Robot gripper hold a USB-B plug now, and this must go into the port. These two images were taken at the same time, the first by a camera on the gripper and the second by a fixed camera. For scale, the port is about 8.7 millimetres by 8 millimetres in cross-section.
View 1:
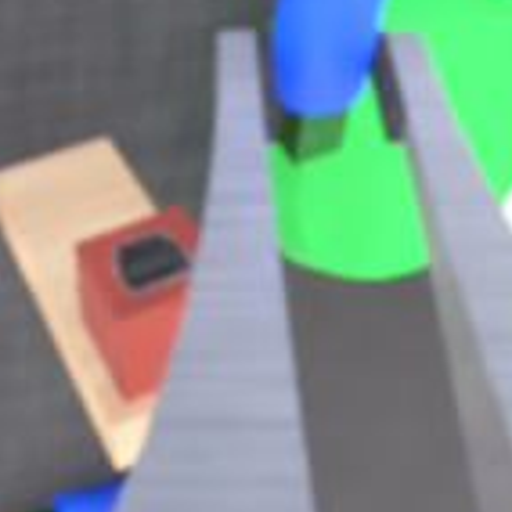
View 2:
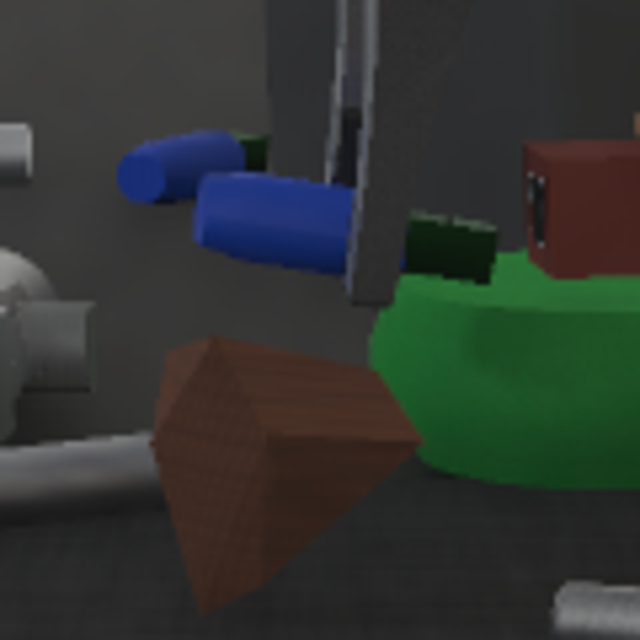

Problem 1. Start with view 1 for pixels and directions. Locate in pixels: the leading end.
(304, 141)

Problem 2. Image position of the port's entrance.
(150, 259)

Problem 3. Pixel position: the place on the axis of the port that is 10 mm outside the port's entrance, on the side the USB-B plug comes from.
(146, 199)

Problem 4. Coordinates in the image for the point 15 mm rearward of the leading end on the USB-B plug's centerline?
(318, 67)

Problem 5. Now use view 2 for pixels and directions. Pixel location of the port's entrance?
(537, 210)

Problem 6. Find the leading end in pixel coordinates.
(490, 255)

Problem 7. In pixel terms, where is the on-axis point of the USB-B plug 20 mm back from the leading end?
(335, 230)

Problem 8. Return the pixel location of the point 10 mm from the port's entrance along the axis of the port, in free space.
(455, 213)

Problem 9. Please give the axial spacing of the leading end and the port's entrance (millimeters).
0.8

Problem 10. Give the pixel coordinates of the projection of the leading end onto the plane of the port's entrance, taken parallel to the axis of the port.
(496, 254)

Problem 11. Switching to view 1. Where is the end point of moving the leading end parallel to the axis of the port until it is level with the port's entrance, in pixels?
(304, 145)

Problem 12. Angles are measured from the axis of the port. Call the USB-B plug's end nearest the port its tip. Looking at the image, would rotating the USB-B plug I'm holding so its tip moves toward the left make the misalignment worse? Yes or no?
Yes

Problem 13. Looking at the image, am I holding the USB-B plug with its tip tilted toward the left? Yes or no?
Yes

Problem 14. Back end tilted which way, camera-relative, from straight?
Toward the camera.

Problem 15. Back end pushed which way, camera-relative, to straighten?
Away from the camera.

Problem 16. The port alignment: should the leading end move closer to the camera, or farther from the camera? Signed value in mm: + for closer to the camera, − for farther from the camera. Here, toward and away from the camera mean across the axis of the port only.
22.2

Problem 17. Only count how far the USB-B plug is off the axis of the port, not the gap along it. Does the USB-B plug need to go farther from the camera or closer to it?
Closer to the camera, by 22.2 mm.

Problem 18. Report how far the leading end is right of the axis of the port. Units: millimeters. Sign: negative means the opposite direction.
21.2

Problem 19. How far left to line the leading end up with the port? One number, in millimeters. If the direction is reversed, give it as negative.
21.2

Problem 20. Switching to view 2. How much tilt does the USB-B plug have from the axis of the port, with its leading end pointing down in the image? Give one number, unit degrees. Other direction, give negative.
11.2

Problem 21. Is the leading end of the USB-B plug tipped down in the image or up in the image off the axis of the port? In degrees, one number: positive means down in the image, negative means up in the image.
11.2
